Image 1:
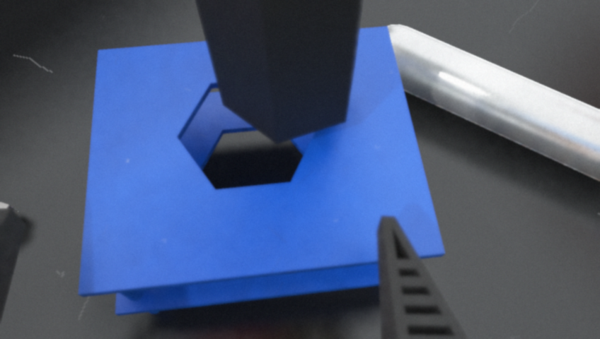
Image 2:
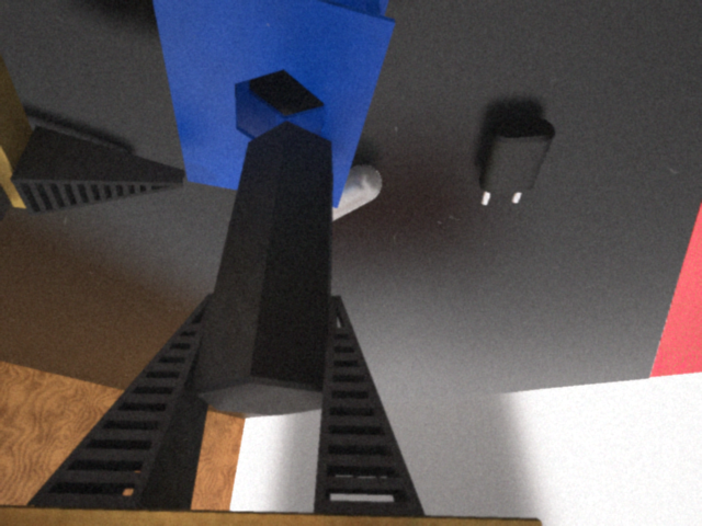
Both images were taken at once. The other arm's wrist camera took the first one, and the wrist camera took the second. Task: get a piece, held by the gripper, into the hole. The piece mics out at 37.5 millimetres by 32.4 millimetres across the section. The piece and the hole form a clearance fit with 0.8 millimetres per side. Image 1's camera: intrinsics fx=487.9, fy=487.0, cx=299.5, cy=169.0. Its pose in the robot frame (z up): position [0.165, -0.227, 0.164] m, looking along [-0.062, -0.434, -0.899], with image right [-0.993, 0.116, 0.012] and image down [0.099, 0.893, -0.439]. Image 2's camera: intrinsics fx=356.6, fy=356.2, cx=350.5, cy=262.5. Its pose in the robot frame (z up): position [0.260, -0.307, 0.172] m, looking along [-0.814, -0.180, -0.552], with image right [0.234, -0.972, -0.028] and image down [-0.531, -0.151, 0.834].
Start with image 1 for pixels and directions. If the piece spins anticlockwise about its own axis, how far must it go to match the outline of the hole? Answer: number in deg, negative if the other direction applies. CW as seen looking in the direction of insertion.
-13

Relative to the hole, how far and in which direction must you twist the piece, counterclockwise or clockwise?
Twist it 13° clockwise.

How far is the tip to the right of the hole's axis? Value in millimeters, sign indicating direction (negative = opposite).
12

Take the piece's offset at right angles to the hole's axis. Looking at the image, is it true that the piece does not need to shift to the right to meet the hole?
Yes

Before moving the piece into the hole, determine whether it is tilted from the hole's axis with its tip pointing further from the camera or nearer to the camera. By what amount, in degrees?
2 degrees nearer

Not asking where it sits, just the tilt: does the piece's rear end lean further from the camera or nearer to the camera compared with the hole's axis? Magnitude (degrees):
2 degrees further

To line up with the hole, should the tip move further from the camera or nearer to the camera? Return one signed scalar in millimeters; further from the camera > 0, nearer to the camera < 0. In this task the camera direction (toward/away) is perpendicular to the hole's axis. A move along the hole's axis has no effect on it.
-8

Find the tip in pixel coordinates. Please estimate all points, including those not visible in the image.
[290, 87]

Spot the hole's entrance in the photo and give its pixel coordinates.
[248, 130]

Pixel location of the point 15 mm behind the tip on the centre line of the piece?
[288, 49]

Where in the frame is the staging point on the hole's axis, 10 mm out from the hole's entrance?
[245, 110]

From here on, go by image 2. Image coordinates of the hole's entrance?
[279, 117]

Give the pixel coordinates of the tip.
[293, 159]

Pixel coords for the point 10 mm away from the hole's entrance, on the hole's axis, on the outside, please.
[276, 133]

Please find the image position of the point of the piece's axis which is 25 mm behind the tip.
[288, 203]

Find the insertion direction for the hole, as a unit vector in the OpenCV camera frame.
[0.03, -0.83, 0.55]

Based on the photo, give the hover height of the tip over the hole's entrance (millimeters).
8

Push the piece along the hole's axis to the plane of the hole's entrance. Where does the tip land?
[295, 146]

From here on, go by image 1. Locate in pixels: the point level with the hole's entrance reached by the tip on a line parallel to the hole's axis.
[290, 103]
